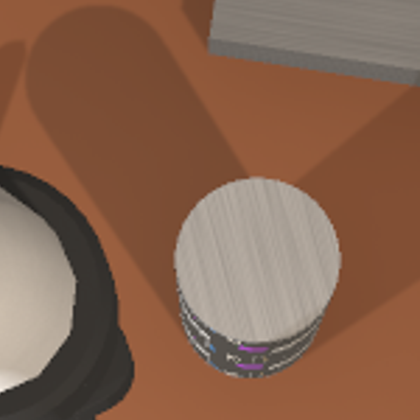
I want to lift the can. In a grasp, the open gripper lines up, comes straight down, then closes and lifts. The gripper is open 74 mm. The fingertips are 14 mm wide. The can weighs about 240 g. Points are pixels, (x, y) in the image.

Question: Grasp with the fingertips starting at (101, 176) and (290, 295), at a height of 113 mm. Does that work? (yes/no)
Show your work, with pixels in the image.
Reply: Way in: a finger hits the can at (329, 281).
Answer: no
